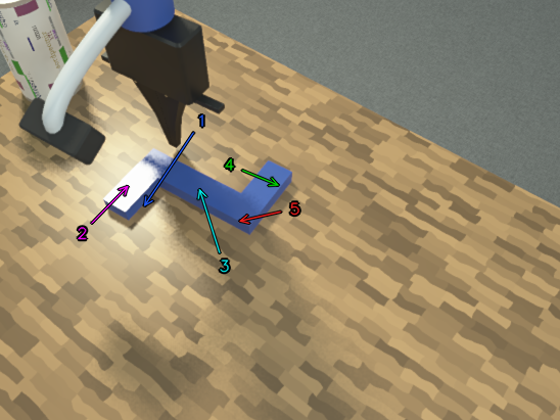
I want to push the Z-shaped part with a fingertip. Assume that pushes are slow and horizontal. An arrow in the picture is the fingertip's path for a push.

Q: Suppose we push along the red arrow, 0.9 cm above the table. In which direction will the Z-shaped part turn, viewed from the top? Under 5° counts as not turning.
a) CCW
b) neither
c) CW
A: c

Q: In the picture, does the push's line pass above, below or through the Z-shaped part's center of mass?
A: Below it

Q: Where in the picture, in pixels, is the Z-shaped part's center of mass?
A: (199, 189)

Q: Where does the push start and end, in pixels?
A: From (280, 211) to (240, 220)
